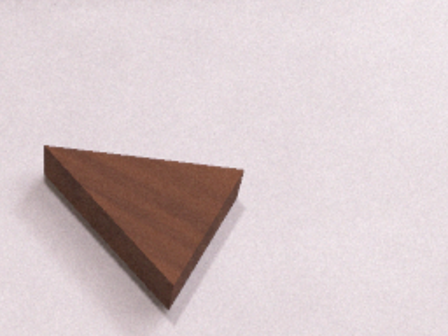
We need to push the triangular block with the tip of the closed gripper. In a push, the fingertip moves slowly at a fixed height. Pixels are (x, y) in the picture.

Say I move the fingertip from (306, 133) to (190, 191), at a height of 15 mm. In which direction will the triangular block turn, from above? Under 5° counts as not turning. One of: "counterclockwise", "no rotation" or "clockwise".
clockwise
